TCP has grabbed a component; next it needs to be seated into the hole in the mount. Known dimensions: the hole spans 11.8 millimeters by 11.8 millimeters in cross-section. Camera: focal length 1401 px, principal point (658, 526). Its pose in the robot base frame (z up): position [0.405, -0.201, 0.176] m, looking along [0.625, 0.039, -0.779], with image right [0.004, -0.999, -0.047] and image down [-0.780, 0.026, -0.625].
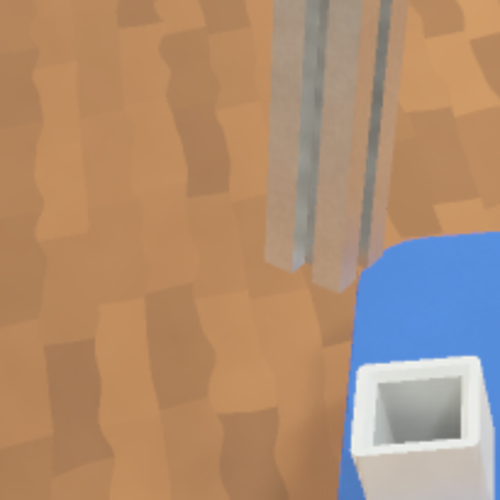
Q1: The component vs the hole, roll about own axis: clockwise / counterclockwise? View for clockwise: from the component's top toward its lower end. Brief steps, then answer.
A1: Across its lower end, its midline runs from (288, 242) to (361, 274)
Matched to the hole, that would run from (281, 252) to (367, 264)
So it's rolled about 26° clockwise
Answer: Clockwise
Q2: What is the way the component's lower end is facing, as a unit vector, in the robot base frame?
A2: [-0.13, 0.26, -0.96]
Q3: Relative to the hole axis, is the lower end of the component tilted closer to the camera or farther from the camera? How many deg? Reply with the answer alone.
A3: Closer, 2°
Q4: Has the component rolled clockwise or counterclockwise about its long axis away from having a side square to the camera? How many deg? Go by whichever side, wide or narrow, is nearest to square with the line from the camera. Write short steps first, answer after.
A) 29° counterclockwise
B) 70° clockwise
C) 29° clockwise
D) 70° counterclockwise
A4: Across its lower end, its midline runs from (288, 242) to (361, 274)
Square to the camera, that would run from (281, 253) to (367, 263)
So it's rolled about 29° clockwise
Answer: C
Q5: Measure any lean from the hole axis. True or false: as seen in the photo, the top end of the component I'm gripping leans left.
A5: False
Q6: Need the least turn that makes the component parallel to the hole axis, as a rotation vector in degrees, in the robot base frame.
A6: [-15, -7, 0]
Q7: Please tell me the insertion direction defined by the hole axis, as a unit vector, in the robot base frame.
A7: [0.00, 0.00, -1.00]
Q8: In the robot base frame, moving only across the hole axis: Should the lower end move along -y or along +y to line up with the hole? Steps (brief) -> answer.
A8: Move right ≈ 6.2 mm, along [0.31, -0.95, 0.00]
Move farther from the camera ≈ -0.1 mm, along [0.95, 0.31, 0.00]
y: 6.2 × -0.95 + -0.1 × 0.31 = -5.9 mm
Answer: -y
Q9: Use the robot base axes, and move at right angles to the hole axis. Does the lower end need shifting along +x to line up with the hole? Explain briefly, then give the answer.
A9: Move right ≈ 6.2 mm, along [0.31, -0.95, 0.00]
Move farther from the camera ≈ -0.1 mm, along [0.95, 0.31, 0.00]
x: 6.2 × 0.31 + -0.1 × 0.95 = 1.8 mm
Answer: Yes
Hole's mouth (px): (416, 404)
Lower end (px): (324, 258)
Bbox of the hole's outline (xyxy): [370, 370, 460, 440]
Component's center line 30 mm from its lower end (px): (341, 21)
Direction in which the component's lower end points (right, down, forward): [-0.22, 0.70, 0.68]
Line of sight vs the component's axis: 55°
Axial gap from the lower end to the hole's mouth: 27.4 mm
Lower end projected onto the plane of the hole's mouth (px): (371, 415)
